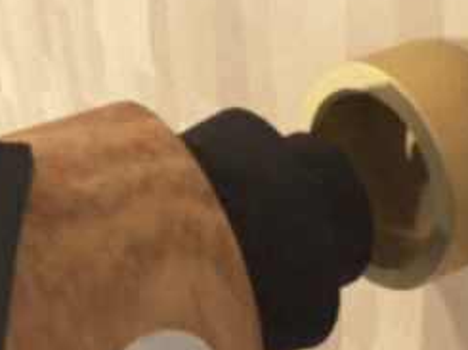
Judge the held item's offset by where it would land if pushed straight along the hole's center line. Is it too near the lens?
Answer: No
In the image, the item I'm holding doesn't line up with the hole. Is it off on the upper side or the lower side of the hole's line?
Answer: lower
